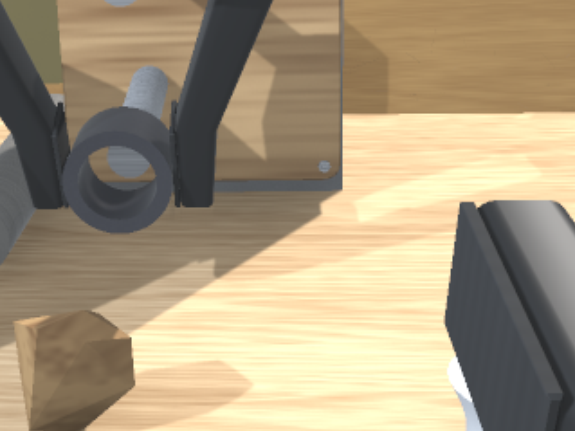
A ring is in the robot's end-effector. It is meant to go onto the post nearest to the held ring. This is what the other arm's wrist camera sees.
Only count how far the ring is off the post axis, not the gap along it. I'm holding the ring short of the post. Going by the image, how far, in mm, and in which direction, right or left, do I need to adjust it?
1.1 mm, right

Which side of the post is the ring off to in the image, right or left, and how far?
Left, 1.1 mm

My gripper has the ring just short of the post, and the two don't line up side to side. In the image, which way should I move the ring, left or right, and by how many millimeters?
Right, 1.1 mm
